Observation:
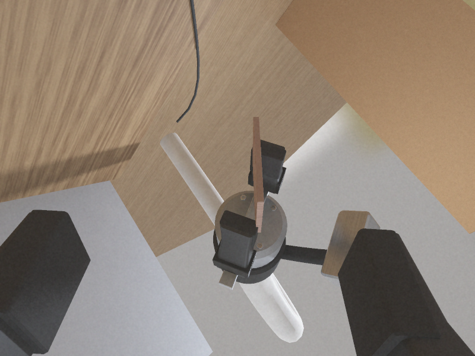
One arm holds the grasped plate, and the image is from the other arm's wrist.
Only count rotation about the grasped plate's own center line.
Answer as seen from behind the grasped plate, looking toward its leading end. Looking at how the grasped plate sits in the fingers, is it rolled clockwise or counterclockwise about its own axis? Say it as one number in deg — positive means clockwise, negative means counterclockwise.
21.8

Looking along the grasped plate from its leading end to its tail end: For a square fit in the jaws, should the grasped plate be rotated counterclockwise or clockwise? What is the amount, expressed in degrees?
clockwise, 21.8 deg
